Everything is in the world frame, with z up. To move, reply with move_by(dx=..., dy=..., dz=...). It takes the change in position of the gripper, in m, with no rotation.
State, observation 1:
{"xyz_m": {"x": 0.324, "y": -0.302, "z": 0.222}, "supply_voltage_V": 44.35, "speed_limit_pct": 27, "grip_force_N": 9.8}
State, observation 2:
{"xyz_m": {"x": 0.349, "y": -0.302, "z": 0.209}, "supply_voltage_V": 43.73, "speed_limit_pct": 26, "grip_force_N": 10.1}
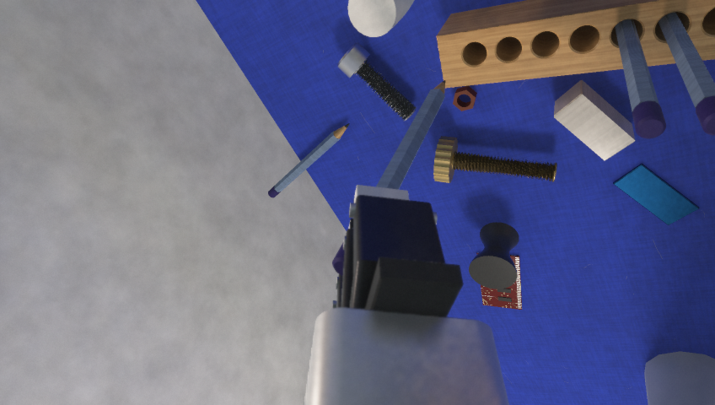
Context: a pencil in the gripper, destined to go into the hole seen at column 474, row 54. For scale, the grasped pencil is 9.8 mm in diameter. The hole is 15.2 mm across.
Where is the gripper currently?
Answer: {"x": 0.349, "y": -0.302, "z": 0.209}
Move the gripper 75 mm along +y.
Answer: move_by(dx=0.000, dy=0.075, dz=0.000)
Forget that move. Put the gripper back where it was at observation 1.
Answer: move_by(dx=-0.025, dy=0.000, dz=0.013)
